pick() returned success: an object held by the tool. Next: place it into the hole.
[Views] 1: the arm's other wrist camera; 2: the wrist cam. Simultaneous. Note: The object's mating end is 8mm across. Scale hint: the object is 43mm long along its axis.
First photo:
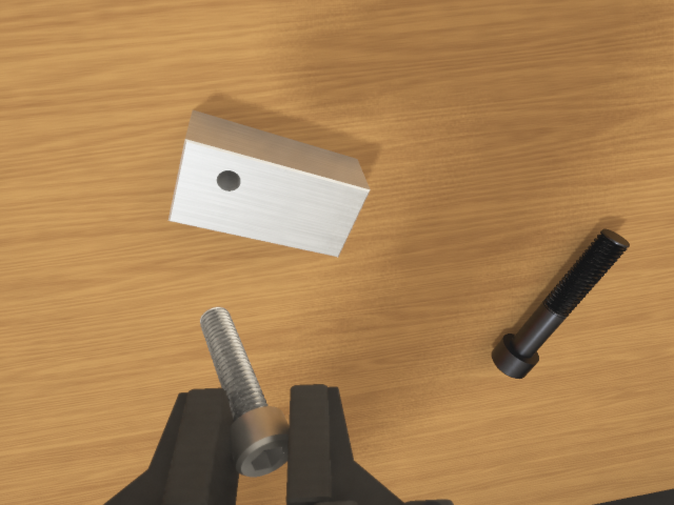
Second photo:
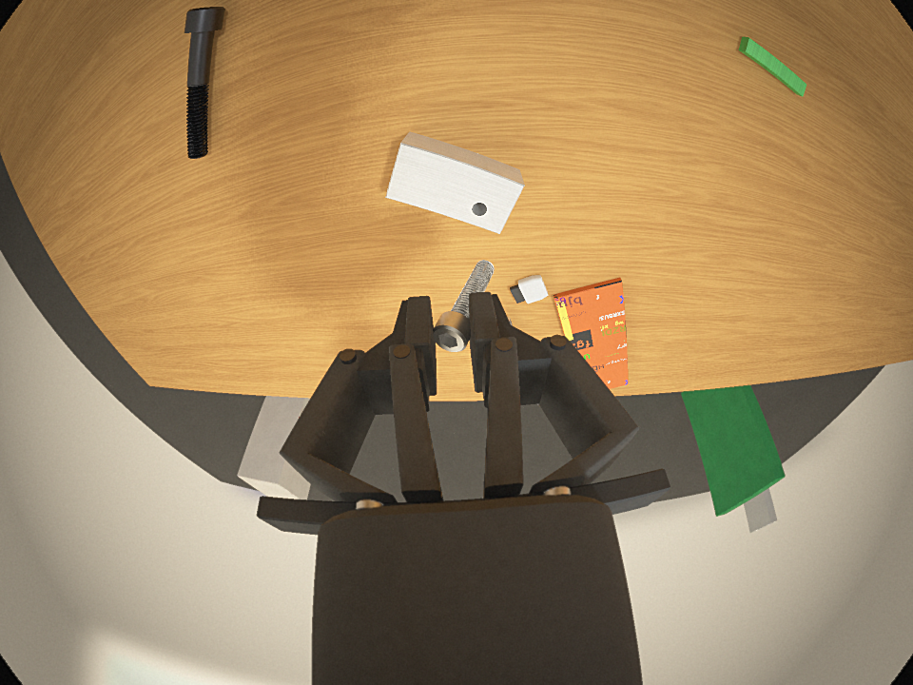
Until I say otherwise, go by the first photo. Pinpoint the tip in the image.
[214, 317]

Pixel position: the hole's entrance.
[228, 180]

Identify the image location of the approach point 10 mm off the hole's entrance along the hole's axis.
[227, 194]

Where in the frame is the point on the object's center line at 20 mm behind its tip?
[235, 373]

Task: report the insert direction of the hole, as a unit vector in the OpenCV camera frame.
[-0.15, -0.61, 0.78]

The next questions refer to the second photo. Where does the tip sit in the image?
[485, 267]

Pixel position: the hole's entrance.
[479, 209]

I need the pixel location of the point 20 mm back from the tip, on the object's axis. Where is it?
[470, 297]

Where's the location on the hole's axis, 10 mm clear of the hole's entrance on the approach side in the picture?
[479, 217]

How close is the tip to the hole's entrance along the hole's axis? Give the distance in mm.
65 mm

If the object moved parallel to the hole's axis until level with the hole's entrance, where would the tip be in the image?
[483, 202]

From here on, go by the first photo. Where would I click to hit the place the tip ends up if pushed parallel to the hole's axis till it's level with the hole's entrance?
[224, 192]

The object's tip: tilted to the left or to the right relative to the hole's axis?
Left

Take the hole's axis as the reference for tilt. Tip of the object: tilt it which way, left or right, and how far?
16.6° to the right

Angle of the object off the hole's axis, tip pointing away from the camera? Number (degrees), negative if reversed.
4.1

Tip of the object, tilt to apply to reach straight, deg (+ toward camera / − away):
4.1°

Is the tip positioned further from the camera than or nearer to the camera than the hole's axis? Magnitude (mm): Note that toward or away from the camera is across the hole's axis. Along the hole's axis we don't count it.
5 mm further

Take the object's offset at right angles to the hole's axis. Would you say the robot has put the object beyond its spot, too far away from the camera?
Yes

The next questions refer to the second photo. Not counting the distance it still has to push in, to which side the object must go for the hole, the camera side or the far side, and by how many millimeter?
To the far side, 5 mm.

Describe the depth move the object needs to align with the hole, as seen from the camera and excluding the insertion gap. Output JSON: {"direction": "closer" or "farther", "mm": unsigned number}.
{"direction": "farther", "mm": 5}
